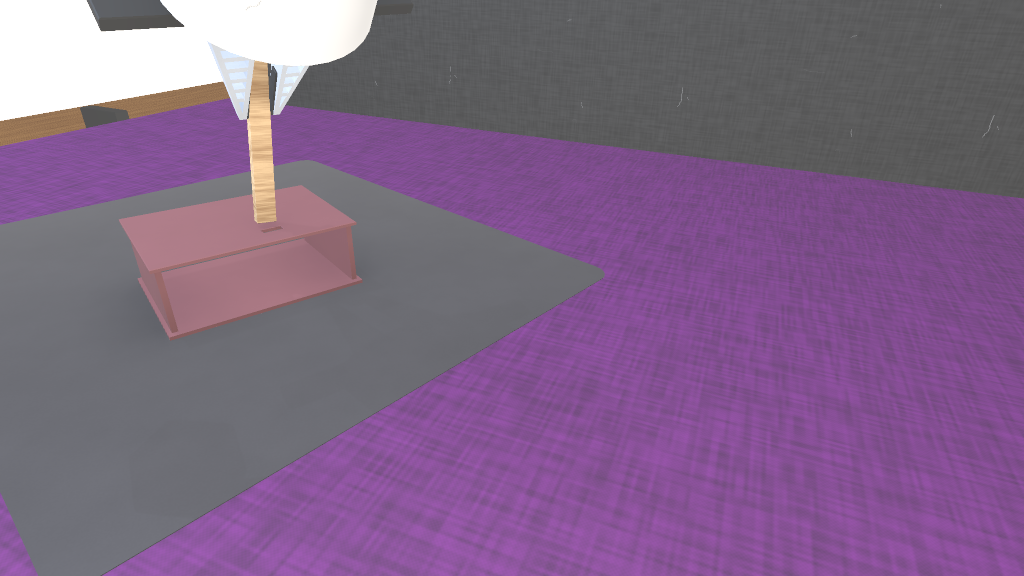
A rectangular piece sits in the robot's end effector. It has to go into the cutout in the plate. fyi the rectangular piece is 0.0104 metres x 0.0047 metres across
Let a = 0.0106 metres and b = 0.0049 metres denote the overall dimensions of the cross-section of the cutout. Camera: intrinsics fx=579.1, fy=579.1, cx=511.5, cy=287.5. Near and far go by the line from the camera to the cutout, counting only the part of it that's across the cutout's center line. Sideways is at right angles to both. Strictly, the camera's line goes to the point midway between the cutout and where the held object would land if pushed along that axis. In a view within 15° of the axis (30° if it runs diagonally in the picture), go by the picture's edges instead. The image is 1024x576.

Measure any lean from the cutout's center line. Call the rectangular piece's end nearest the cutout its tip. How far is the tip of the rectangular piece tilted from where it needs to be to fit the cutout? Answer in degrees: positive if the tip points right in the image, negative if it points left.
-6°
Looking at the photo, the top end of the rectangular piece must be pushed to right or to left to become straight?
left
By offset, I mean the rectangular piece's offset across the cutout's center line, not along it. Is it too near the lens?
No
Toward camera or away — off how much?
7.9 mm away from the camera.
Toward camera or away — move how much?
7.9 mm toward the camera.
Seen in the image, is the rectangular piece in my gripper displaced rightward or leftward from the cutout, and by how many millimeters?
Leftward, 2.7 mm
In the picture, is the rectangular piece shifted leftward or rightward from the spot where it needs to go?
It's shifted leftward.
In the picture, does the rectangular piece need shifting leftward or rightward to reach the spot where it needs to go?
It needs shifting rightward.
